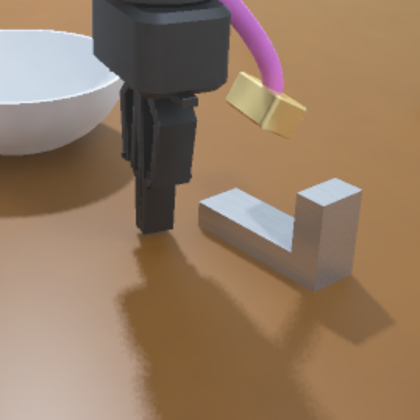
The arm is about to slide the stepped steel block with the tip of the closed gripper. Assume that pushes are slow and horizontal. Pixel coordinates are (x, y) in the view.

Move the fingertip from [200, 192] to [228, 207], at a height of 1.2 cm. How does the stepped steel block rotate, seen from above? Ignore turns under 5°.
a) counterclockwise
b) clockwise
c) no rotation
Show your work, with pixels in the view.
In the view, it goes mostly right.
The center of mass is at [288, 232]. Projected to the push's height, it's at [287, 239].
The push's line passes through the center of mass.
Pushing right, through the center of mass, slides it with almost no turn.
Answer: c
